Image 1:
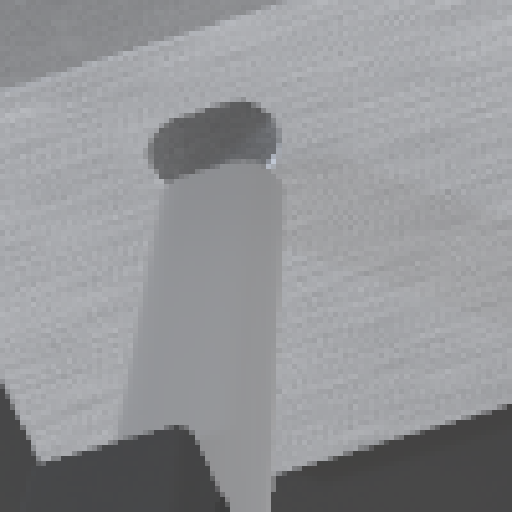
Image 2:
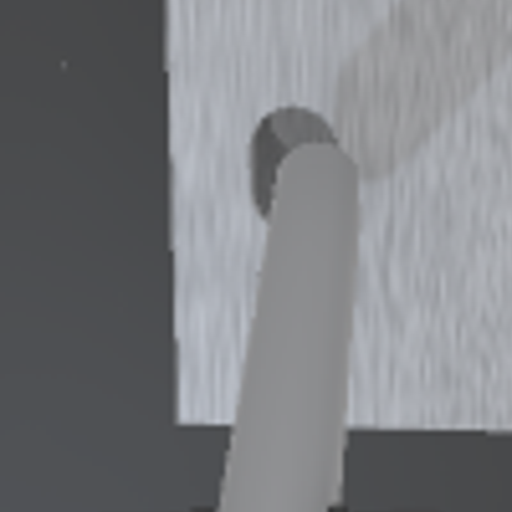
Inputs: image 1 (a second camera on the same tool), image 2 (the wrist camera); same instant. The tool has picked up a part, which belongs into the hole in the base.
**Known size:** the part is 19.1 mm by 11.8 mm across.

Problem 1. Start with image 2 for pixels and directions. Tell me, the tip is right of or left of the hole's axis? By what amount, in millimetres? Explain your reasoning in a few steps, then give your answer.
Tip at (319, 200), hole at (294, 170)
Gap along the axis ≈ 9.5 mm
Pushed straight in, it lands at (321, 176)
Its miss has a component of 28.5 px right
Scale that way ≈ 6.62 px/mm
Offset = 28.5 / 6.62 = 4.3 mm
Answer: right, 4.3 mm

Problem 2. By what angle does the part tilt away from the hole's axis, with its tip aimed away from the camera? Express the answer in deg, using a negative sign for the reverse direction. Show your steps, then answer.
If it were straight, the part would be seen about 22° from end-on
It's seen about 29° from end-on
Its rear end leans 29 - 22 = 7° farther from the camera, so its tip points closer to the camera
Answer: -7

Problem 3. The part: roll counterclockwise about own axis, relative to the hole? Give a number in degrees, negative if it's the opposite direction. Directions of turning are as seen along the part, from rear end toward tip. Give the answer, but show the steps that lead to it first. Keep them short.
Across its tip, its midline runs from (278, 201) to (359, 199)
Matched to the hole, that would run from (278, 199) to (359, 201)
So it's rolled about 3° counterclockwise
Answer: 3
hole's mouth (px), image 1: (214, 148)
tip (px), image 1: (221, 203)
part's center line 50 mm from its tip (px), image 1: (197, 406)
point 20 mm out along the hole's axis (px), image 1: (222, 210)
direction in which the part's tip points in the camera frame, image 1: [0.01, -0.48, 0.88]
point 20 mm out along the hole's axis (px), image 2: (285, 222)
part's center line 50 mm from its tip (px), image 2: (294, 403)
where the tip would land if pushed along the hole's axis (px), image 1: (217, 174)

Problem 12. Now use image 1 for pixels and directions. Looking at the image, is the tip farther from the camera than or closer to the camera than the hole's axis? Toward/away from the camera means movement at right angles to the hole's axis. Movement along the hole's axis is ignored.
farther
